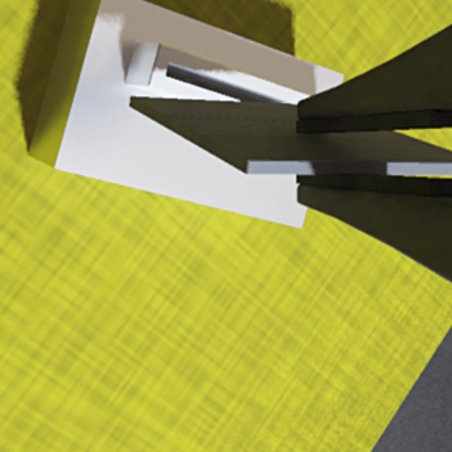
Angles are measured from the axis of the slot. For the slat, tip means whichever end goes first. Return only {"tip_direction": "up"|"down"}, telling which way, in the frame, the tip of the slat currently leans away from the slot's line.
{"tip_direction": "up"}

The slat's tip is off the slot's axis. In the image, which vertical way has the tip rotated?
Up

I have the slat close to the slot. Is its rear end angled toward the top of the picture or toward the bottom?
Bottom

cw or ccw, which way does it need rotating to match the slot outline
cw

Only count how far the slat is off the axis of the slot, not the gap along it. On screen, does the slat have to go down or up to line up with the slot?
Up

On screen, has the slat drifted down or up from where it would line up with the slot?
Down

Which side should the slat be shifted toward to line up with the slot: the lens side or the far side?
the far side

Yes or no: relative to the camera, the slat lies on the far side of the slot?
No

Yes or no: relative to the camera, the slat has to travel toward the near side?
No
